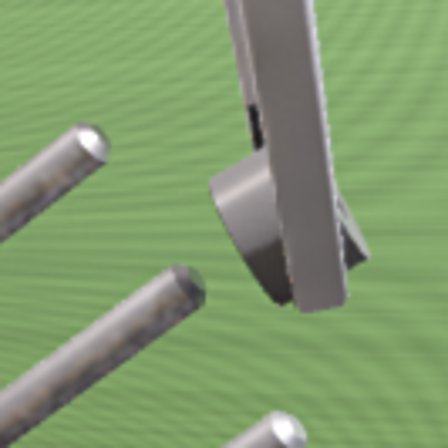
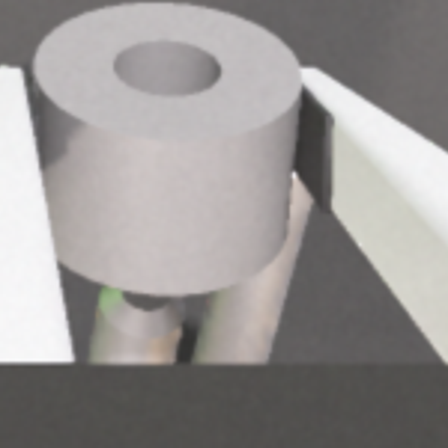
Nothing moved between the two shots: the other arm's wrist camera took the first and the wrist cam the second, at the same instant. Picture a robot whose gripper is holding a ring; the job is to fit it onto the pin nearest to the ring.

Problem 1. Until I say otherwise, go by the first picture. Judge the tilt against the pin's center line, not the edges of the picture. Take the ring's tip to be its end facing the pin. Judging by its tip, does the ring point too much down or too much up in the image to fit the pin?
up

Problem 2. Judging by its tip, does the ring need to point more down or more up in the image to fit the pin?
down

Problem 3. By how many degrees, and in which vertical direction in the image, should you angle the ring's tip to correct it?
7° down

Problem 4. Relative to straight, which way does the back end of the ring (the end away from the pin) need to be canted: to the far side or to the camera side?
Camera side
